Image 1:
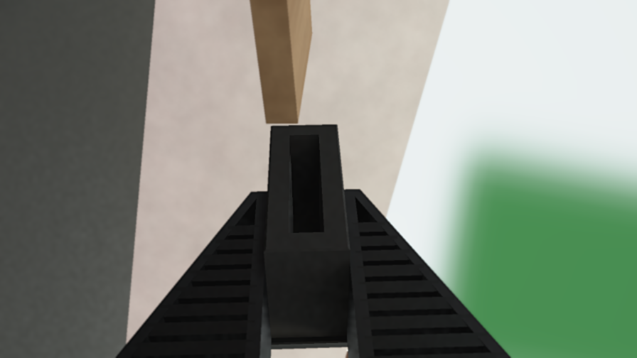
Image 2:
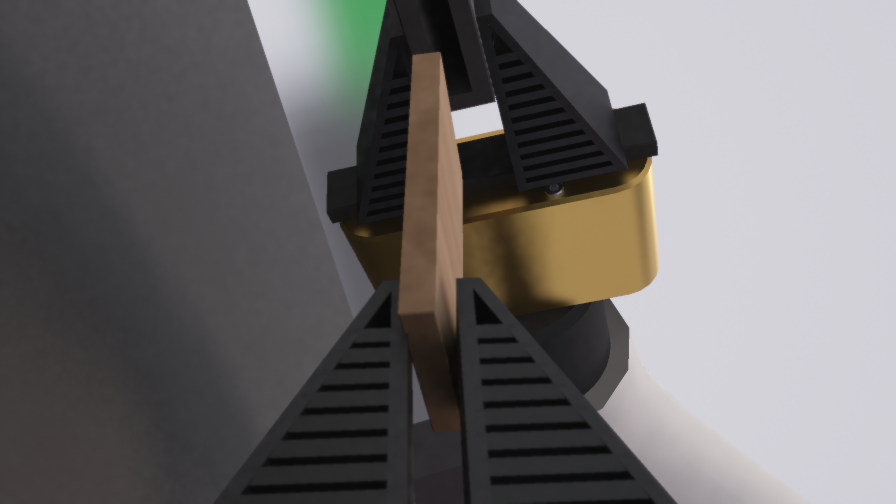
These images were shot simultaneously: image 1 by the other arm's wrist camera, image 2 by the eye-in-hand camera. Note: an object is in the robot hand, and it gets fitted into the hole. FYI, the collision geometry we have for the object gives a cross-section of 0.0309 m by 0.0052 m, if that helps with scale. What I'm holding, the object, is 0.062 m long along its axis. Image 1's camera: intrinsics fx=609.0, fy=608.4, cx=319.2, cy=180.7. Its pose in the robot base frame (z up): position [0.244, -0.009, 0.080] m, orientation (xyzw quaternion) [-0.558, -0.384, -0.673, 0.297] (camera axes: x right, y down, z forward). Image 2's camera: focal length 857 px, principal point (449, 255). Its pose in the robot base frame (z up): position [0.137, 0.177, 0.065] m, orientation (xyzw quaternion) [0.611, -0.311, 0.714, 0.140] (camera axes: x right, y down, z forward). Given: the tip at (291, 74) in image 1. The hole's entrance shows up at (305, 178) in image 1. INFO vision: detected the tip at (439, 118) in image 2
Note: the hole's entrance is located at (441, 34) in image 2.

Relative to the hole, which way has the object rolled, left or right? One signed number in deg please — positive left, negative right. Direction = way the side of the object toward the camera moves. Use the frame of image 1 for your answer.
6
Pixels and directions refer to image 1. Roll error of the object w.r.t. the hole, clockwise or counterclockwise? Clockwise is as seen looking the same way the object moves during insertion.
clockwise
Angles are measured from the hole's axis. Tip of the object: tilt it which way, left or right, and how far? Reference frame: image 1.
3° to the left
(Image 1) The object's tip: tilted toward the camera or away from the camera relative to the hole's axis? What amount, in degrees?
away, 1°
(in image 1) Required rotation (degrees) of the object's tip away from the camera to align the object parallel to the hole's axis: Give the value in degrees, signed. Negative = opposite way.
-1
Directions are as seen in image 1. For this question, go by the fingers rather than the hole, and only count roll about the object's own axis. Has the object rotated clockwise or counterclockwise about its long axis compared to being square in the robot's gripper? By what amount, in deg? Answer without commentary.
counterclockwise, 8°
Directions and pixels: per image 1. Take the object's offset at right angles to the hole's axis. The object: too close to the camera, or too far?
Too close
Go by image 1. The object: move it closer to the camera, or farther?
Farther
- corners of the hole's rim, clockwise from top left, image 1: (289, 135), (318, 134), (324, 232), (288, 233)
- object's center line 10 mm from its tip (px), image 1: (286, 22)
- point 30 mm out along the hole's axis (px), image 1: (302, 47)
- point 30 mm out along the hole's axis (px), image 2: (446, 116)
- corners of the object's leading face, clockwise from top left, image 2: (412, 54), (440, 51), (462, 174), (438, 177)
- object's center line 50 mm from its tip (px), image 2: (435, 314)
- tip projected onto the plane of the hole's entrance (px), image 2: (435, 47)
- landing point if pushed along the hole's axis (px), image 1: (295, 187)
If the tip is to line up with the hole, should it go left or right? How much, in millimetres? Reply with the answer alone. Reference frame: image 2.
right, 1.4 mm
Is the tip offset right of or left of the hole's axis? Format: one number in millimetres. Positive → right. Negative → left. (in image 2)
-1.4
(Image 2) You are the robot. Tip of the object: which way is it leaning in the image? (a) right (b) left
a
